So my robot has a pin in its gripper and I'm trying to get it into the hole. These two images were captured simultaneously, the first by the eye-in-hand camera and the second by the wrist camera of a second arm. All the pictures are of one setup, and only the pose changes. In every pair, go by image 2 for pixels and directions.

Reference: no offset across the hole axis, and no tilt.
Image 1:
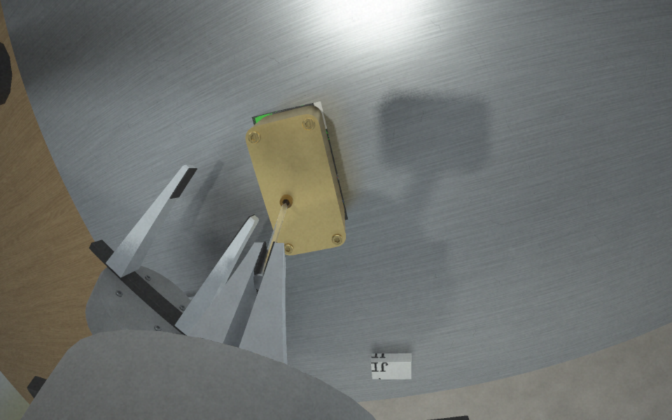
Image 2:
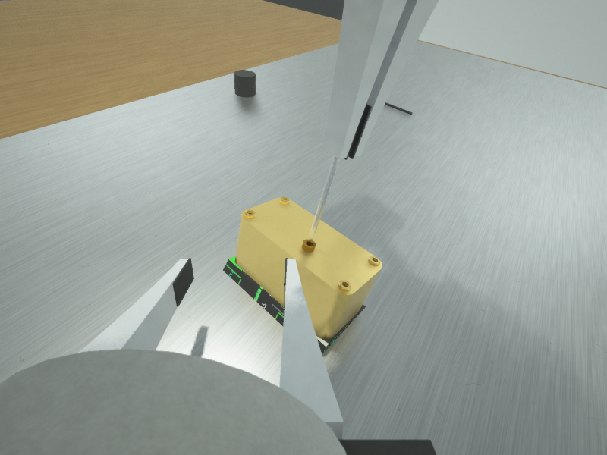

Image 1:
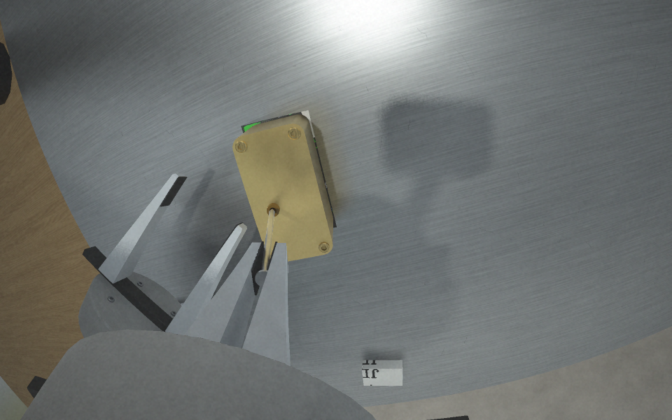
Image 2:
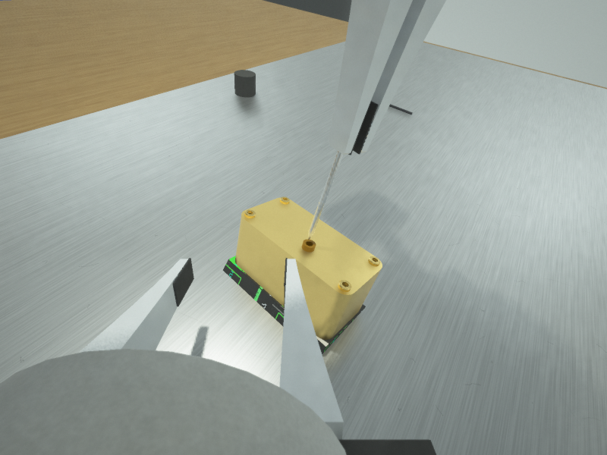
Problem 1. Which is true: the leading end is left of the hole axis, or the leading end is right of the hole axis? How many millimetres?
left, 1 mm

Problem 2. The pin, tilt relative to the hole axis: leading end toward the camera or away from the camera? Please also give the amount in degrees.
toward, 7°
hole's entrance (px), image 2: (309, 243)

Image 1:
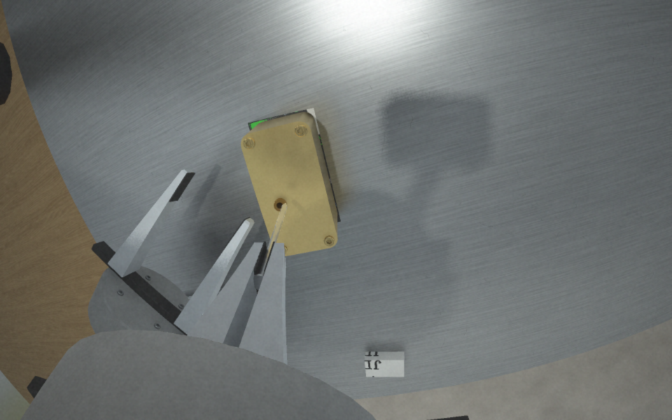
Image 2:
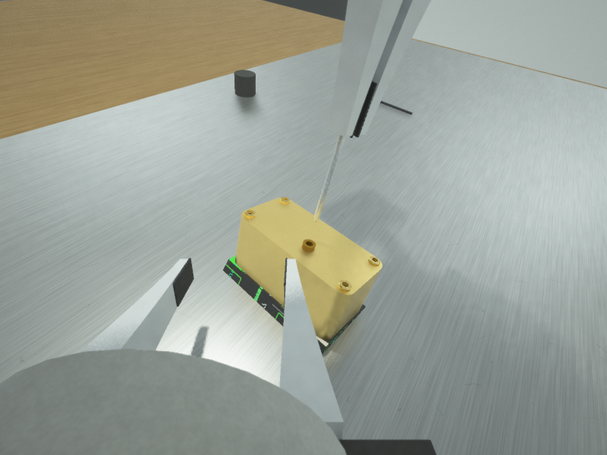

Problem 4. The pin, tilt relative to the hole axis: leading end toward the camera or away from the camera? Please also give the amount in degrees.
0°
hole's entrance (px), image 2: (309, 243)
